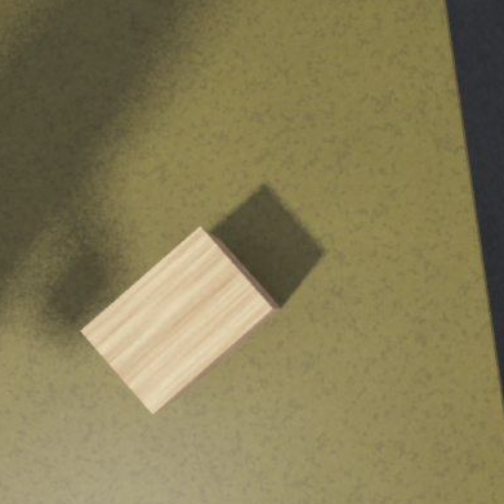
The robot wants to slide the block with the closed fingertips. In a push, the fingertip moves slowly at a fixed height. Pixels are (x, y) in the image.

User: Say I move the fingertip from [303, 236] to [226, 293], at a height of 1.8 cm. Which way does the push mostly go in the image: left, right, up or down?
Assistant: left

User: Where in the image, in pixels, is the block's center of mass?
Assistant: [190, 318]

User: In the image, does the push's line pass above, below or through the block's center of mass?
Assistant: Through it

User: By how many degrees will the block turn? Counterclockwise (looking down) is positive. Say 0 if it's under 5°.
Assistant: 0
